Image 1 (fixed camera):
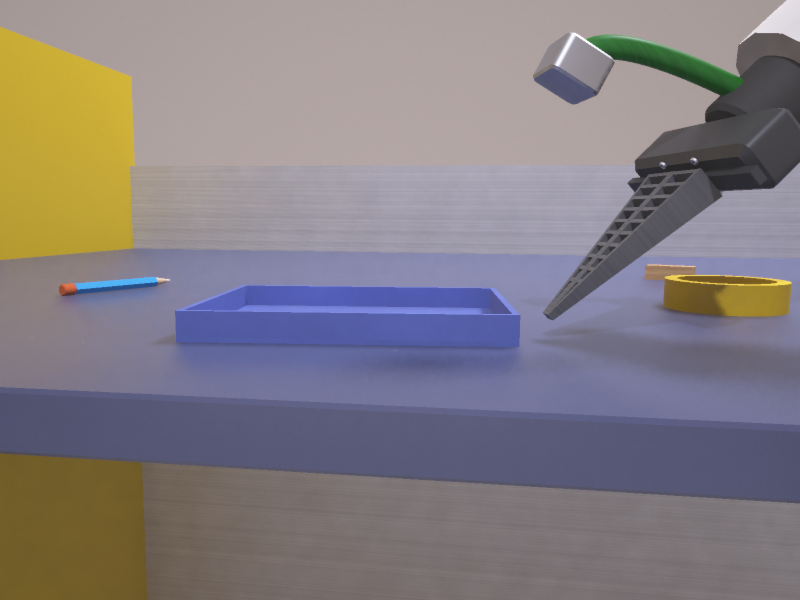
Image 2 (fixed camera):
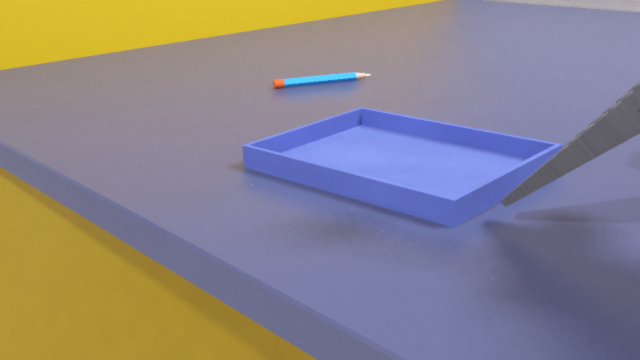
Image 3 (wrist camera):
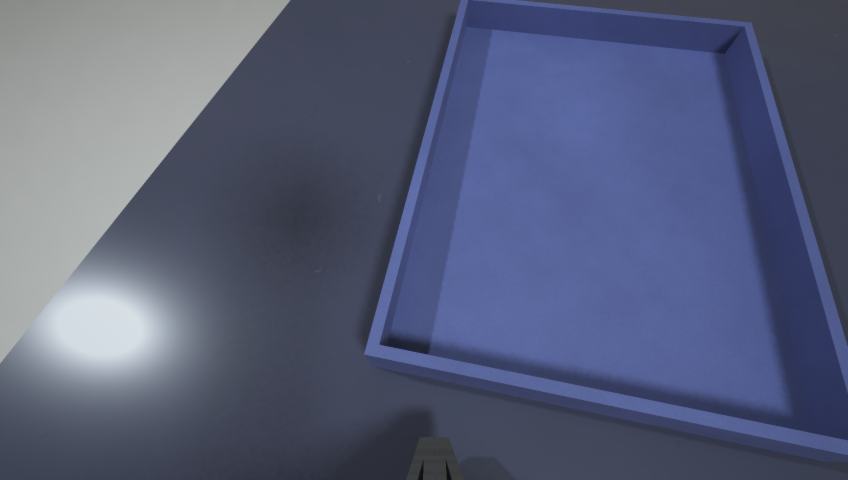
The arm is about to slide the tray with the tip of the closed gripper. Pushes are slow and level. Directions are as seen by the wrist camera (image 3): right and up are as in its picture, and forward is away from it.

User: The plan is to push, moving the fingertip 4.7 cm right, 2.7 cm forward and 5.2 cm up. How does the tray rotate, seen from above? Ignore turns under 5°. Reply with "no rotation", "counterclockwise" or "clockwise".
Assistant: no rotation

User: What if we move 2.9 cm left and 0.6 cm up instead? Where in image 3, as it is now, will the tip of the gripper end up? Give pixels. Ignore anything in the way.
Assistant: (337, 425)
